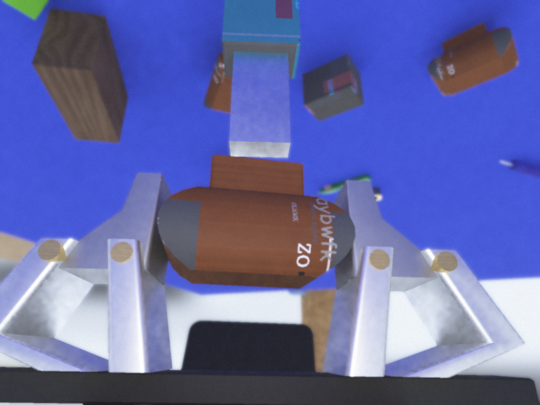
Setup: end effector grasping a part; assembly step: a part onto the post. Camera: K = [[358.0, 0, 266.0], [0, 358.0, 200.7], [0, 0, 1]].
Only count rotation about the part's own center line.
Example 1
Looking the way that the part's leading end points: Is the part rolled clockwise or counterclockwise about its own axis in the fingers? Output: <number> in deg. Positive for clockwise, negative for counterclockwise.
7.1

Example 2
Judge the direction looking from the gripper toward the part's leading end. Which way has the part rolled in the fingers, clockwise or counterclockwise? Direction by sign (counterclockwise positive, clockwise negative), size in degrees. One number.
-7.1

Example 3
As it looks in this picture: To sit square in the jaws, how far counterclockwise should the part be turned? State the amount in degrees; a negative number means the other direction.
7.1

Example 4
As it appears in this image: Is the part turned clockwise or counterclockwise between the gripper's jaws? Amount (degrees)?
7.1° clockwise
